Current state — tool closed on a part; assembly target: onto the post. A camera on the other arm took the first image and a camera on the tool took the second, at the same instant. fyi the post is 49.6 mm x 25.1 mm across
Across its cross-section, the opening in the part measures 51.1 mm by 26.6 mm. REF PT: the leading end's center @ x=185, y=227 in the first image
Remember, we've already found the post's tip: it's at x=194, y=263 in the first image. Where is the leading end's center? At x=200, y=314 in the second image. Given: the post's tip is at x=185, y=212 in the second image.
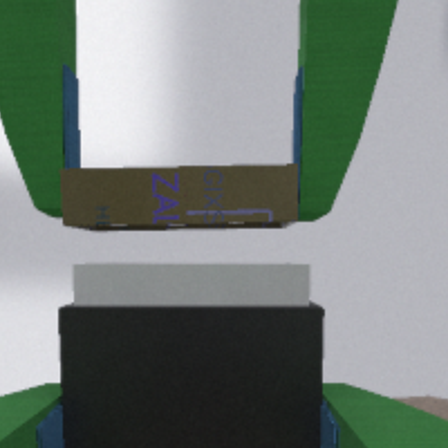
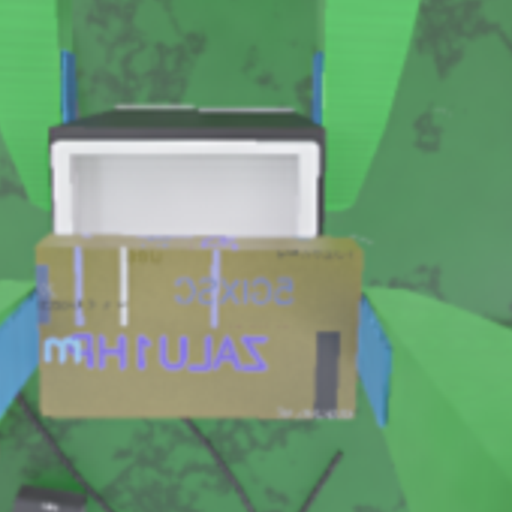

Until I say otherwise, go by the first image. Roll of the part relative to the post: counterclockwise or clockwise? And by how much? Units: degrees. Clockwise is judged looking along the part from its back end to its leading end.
clockwise, 1 deg
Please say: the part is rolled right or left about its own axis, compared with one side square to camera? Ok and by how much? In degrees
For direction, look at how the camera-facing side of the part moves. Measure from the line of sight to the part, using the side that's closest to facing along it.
left, 4 deg
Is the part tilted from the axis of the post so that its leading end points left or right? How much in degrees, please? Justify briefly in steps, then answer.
Leading end at x=185, y=227
10 mm back along its center line: x=184, y=186
If it were straight, that would be at x=184, y=186
The difference has a component of 0.7 px left
At about 3.98 px/mm, that's 0.7 / 3.98 = 0.2 mm
Its back end leans asin(0.2 / 10) = 1° that way, so its leading end points right
Answer: right, 1 deg
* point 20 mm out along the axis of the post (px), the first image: x=193, y=173
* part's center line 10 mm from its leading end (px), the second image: x=199, y=330
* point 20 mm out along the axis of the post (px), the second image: x=179, y=231
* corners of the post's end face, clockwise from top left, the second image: x=52, y=144, x=317, y=146, x=314, y=276, x=58, y=275
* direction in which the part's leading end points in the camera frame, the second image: [-0.03, -0.23, 0.97]
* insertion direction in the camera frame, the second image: [-0.01, -0.23, 0.97]
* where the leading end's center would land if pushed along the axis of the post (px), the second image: x=202, y=301
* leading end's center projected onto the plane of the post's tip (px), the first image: x=185, y=263
